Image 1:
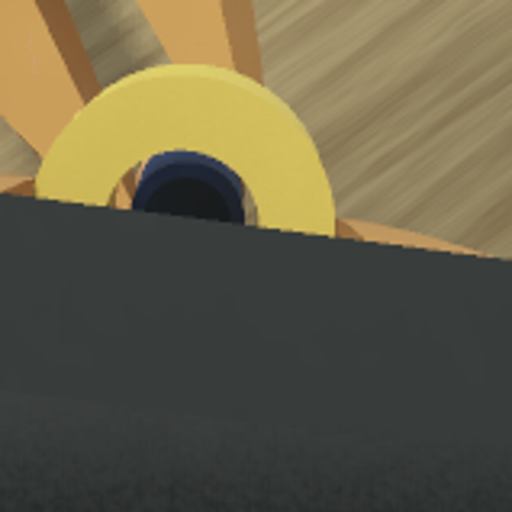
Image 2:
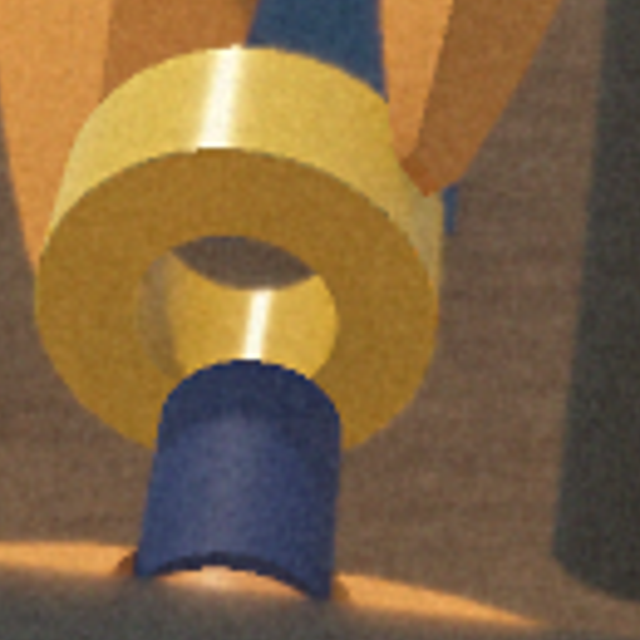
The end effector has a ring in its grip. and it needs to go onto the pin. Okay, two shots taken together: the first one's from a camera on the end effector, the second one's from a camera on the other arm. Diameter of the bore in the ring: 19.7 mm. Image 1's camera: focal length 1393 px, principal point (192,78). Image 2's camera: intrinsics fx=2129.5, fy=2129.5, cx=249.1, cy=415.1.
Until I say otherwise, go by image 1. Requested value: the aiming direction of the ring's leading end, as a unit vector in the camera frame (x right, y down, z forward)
[0.04, -0.09, 0.99]
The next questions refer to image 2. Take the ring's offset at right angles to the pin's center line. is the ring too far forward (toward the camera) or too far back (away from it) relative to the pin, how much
too far forward, 4 mm
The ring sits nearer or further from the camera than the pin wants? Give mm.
Nearer, 4 mm.
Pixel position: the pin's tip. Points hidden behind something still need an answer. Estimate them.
(252,417)
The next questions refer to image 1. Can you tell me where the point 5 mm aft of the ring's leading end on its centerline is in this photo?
(185,209)
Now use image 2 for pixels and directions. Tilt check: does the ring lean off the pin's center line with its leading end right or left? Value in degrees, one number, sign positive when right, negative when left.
-1
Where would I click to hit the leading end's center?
(234,320)
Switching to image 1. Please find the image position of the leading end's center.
(187,202)
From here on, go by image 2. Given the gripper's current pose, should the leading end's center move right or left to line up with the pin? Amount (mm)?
3 mm right
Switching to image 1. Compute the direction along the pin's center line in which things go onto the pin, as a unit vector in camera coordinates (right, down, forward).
[0.02, -0.09, 1.00]
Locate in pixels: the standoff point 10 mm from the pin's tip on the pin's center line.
(184,235)
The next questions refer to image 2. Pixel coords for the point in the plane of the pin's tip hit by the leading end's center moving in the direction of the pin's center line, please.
(225,384)
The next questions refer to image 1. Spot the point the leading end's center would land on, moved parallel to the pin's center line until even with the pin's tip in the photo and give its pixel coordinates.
(188,190)
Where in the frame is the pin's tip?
(186,221)
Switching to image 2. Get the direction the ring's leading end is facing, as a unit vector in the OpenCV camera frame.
[-0.10, 0.65, -0.76]
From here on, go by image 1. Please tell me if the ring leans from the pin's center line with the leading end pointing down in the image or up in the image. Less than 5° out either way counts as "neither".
neither
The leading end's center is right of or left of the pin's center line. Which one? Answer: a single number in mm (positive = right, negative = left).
0
